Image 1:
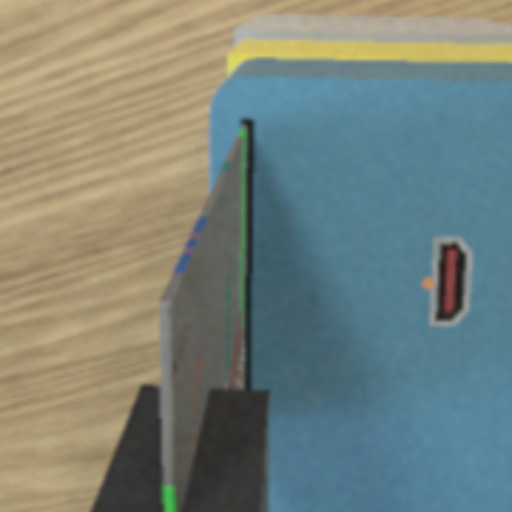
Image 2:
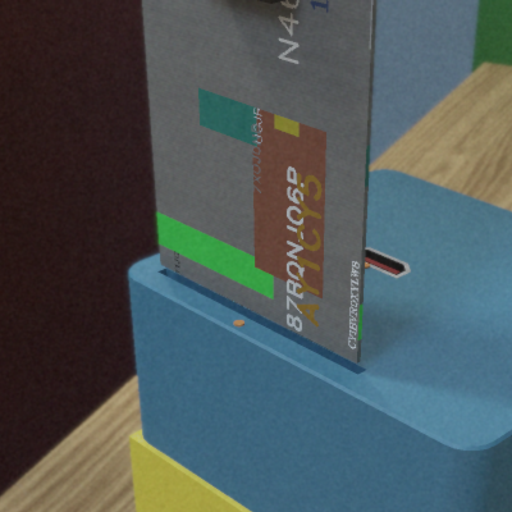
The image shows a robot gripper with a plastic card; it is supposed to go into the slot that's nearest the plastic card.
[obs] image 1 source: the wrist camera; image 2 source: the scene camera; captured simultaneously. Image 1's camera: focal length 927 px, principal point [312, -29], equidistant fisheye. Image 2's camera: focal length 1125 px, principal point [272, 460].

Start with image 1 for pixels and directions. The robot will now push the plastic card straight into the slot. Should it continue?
Yes. It's lined up and straight, so guide it straight in.
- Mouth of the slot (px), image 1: [245, 279]
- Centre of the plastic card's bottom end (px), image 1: [242, 282]
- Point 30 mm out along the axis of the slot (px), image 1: [232, 346]
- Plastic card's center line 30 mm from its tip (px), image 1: [227, 350]
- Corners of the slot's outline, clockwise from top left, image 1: [240, 118], [254, 119], [251, 424], [237, 423]
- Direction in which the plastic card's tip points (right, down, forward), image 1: [-0.01, 0.01, 1.00]
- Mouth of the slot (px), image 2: [254, 317]
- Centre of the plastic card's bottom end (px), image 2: [253, 310]
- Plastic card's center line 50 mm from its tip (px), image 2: [248, 36]
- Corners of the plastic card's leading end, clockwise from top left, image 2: [164, 267], [168, 266], [354, 359], [351, 361]
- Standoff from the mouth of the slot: 0.16 cm
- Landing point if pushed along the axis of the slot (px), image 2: [253, 317]
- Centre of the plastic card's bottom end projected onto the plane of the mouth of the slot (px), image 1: [243, 279]
